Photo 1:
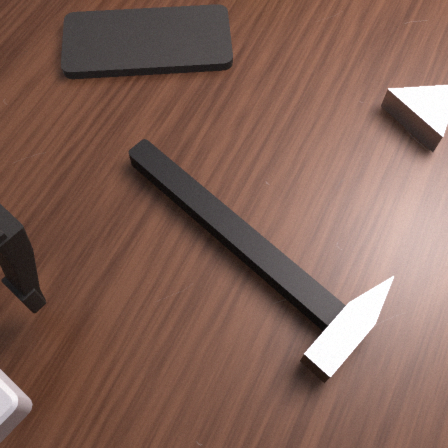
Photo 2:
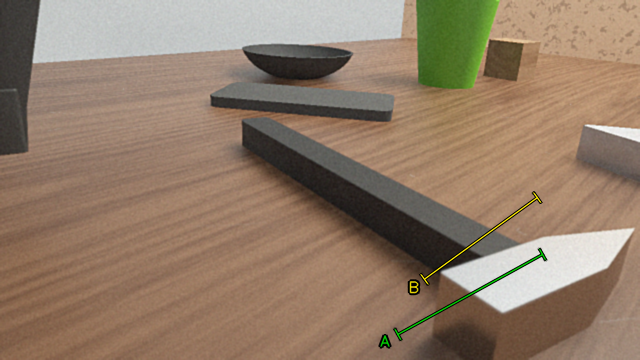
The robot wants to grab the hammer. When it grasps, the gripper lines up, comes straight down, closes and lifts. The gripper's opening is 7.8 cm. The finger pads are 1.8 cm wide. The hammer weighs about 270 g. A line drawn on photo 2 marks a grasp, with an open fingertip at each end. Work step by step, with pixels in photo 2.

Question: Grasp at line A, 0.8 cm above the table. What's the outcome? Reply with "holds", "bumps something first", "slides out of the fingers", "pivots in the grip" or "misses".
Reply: Open fingertips: (397, 334) and (542, 254)
Way in: clear.
The fingers overlap it by 1.4 cm from their tips.
Width at the pads: 5.2 cm
Once gripped, the pads press on it about 10° from head-on.
Weight: about 270 g
Center of mass: (500, 270), 0.8 cm horizontally from the middle of where it's gripped
The pads can hold that.
Answer: holds
